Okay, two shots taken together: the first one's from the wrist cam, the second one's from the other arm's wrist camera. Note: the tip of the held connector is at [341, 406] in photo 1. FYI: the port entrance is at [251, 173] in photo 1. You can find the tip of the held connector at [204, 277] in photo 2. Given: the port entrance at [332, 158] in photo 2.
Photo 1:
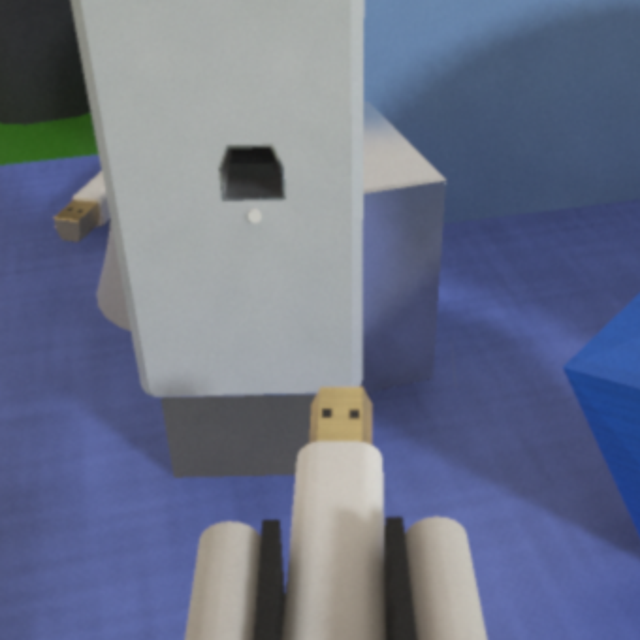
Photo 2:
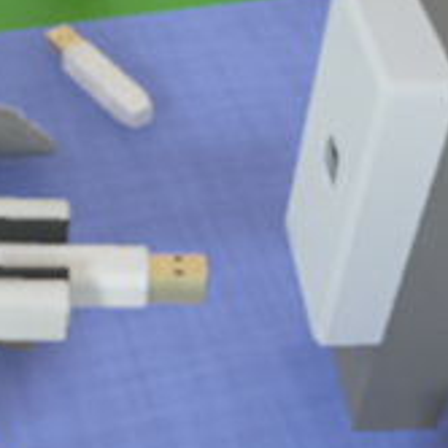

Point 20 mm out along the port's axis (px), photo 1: [242, 242]
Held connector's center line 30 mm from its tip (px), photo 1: [336, 586]
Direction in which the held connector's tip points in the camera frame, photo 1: [0.03, -0.60, 0.80]
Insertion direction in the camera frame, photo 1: [-0.01, -0.59, 0.81]
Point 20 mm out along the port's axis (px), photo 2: [236, 158]
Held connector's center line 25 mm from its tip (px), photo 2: [83, 275]
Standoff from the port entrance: 26 mm
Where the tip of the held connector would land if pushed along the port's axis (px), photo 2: [326, 275]
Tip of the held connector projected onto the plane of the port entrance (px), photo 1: [337, 300]
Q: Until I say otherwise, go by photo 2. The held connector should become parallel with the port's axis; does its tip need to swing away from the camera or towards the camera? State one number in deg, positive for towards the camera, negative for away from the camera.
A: -2
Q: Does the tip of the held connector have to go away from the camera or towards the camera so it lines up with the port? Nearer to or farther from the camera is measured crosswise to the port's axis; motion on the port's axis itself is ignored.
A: Towards
